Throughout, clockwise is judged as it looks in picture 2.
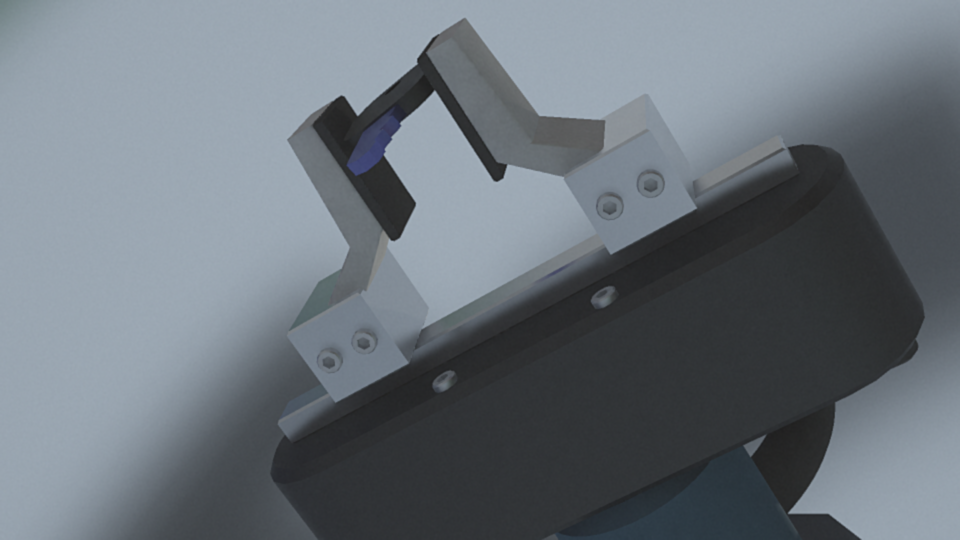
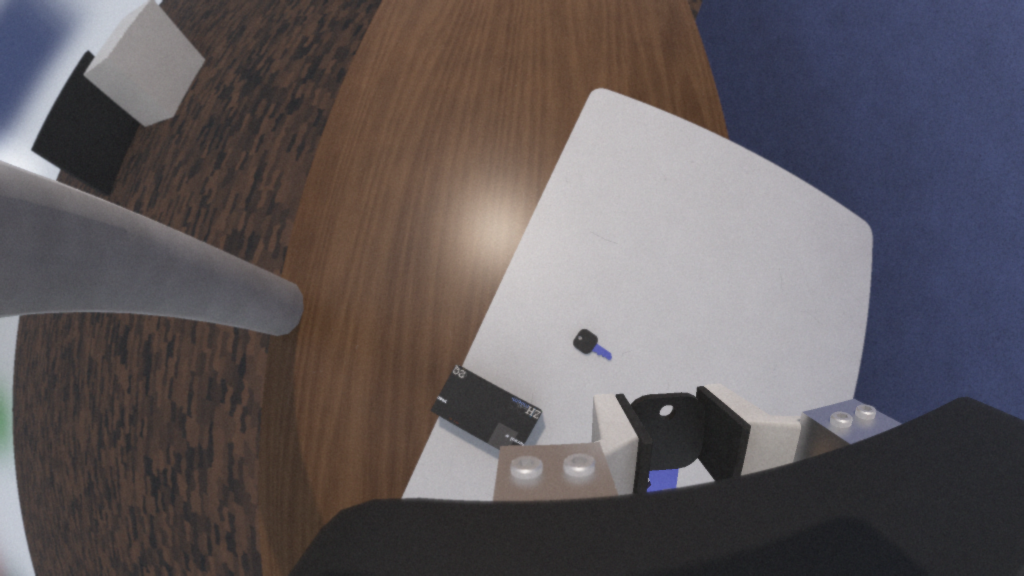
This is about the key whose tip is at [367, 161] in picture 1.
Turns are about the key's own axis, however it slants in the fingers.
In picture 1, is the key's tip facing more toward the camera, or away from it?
Toward

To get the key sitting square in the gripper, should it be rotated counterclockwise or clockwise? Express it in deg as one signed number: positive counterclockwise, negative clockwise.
8

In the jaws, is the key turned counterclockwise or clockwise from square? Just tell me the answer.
Clockwise
